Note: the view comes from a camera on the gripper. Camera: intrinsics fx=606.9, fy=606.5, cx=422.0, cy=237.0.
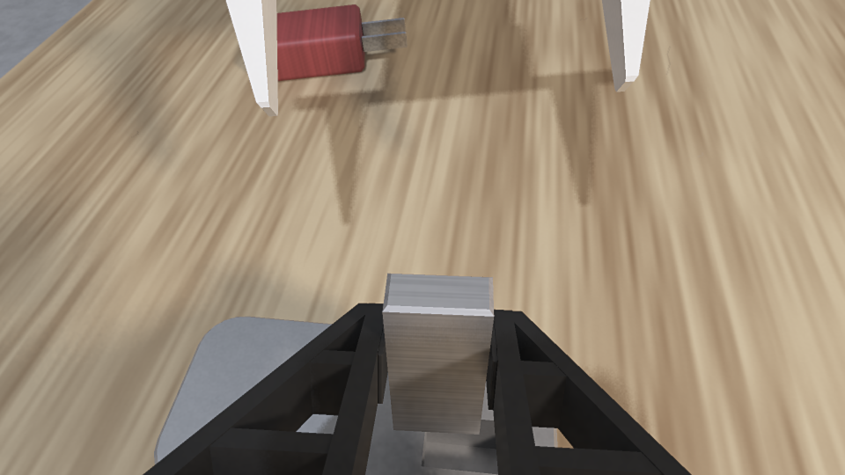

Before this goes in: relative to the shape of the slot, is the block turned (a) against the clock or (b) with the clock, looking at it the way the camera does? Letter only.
a

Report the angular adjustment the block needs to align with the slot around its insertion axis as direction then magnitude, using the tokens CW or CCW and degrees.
CW 3

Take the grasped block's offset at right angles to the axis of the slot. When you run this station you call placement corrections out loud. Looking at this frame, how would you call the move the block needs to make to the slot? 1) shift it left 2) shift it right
2

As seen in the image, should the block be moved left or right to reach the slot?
Right

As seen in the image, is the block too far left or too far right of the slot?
Too far left
